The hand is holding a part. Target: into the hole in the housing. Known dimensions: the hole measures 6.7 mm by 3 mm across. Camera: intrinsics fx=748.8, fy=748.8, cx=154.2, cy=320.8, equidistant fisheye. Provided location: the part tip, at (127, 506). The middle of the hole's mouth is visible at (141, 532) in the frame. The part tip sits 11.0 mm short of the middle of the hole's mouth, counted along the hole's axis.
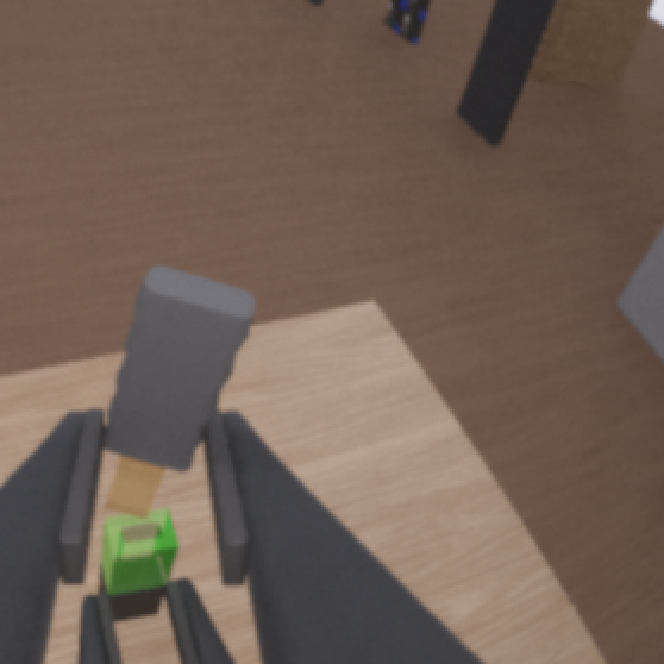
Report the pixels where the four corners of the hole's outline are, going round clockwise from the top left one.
(120, 527), (159, 521), (163, 536), (124, 543)
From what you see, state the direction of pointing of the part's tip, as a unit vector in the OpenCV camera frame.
[-0.20, 0.68, 0.71]
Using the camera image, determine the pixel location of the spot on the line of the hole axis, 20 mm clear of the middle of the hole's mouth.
(153, 472)
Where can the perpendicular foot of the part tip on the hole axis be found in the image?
(147, 501)
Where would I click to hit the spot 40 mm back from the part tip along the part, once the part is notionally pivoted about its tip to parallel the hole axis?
(152, 338)
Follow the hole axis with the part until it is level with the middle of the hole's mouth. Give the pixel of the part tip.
(122, 537)
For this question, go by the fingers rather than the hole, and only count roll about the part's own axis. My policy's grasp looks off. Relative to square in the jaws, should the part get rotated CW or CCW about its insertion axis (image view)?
CCW
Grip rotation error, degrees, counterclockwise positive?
-11.7°
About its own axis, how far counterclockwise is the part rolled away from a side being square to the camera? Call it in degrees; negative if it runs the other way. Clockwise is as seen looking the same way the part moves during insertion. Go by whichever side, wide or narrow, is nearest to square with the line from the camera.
3.4
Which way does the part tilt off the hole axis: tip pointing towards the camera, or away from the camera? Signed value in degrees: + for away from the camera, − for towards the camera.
-2.3
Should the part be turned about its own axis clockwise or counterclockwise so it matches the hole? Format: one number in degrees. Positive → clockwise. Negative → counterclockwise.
-25.6
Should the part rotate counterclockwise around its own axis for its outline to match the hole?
yes
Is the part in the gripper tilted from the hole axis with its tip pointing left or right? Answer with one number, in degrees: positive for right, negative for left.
-5.3
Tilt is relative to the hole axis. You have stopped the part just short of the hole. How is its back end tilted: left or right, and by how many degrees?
Right, 5.3°
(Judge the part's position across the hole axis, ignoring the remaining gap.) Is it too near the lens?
Yes
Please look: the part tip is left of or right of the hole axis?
left
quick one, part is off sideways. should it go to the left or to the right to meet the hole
to the right
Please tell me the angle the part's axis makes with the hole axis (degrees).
5.8 degrees
